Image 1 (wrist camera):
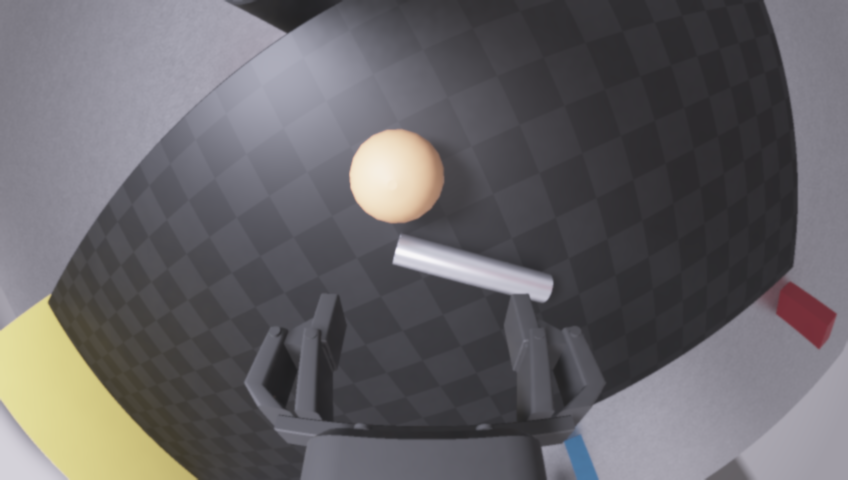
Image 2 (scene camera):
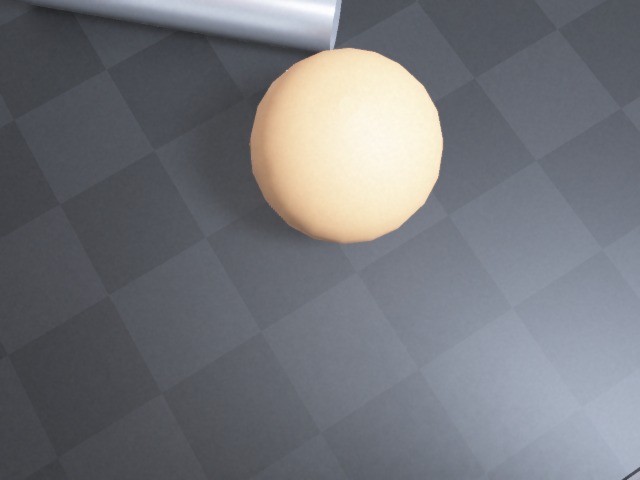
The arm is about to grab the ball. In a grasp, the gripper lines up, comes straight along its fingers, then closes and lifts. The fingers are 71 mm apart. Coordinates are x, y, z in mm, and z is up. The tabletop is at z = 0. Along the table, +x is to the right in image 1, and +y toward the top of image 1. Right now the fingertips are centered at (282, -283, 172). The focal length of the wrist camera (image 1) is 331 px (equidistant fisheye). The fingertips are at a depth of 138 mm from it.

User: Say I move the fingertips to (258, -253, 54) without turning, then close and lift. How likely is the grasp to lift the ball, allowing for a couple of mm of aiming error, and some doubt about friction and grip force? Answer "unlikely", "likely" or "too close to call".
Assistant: too close to call

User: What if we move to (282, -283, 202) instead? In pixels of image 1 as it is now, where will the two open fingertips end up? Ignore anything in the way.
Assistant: (325, 355) and (524, 355)

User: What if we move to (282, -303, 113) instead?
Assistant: (368, 286) and (483, 286)
